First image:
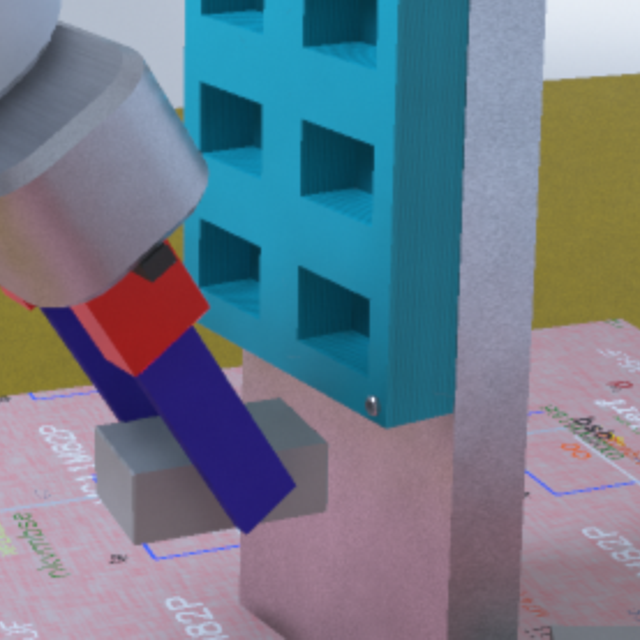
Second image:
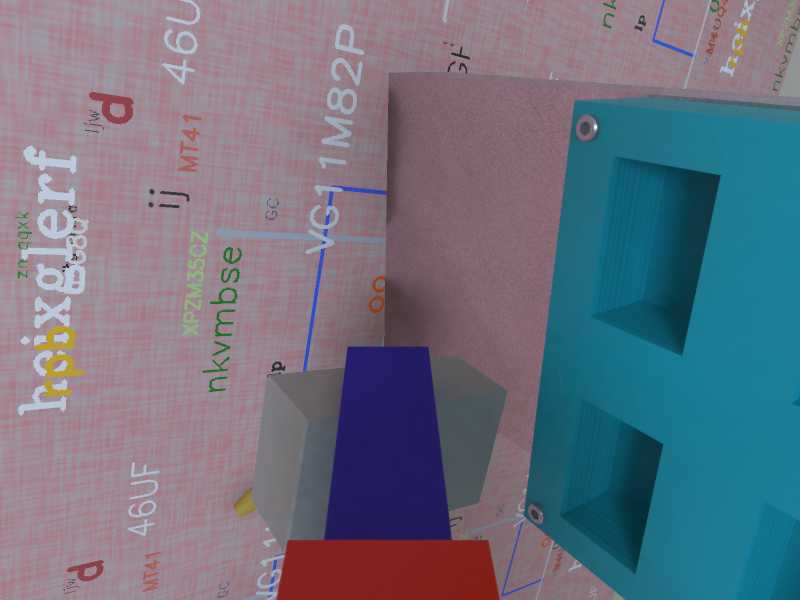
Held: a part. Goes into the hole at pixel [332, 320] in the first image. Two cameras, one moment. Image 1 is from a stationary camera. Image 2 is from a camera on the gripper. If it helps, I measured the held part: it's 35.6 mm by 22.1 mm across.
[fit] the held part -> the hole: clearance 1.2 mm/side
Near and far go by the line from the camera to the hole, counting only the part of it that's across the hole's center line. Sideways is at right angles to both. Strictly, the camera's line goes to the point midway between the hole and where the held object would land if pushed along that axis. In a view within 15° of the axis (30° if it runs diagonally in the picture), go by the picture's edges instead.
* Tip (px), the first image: [304, 453]
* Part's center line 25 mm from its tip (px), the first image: [227, 465]
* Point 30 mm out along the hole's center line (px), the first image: [248, 337]
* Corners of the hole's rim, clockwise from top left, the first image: [298, 265], [370, 299], [368, 378], [297, 340]
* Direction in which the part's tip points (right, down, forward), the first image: [0.93, -0.08, 0.37]
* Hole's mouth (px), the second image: [606, 483]
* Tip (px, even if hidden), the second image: [469, 428]
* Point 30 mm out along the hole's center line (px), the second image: [518, 529]
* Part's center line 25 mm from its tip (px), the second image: [398, 441]
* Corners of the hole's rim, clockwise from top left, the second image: [577, 395], [663, 444], [635, 574], [559, 515]
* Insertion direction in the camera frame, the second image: [0.84, -0.19, 0.52]
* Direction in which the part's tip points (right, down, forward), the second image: [0.83, -0.02, 0.56]
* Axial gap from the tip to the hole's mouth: 10.7 mm
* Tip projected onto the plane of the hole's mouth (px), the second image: [497, 417]
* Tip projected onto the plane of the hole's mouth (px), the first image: [334, 446]

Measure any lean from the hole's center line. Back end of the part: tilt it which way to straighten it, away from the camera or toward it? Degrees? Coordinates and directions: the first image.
Toward the camera, 9°

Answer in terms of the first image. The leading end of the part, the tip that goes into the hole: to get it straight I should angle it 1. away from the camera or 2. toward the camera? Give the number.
1

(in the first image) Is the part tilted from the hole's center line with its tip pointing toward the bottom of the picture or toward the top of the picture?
Down

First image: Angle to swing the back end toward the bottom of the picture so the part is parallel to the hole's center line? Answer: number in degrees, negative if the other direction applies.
4

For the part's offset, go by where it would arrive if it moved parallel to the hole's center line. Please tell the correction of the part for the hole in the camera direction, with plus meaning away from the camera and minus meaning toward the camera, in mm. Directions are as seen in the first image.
-14.6 mm

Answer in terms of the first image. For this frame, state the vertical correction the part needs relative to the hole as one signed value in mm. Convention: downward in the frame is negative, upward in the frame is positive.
+36.8 mm

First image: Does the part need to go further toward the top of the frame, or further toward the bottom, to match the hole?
Further toward the top

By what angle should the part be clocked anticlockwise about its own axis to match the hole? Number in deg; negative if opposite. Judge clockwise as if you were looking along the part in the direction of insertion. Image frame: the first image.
1

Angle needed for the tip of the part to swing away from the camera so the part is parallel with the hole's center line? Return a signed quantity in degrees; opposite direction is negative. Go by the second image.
-7

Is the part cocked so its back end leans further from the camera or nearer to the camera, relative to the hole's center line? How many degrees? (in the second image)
7° nearer
